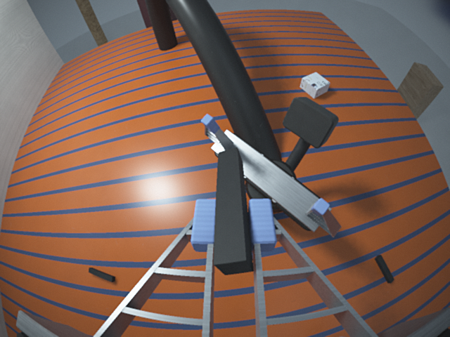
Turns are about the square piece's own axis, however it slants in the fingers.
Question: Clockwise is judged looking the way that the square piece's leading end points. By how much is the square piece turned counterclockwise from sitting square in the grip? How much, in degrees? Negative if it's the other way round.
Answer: 17
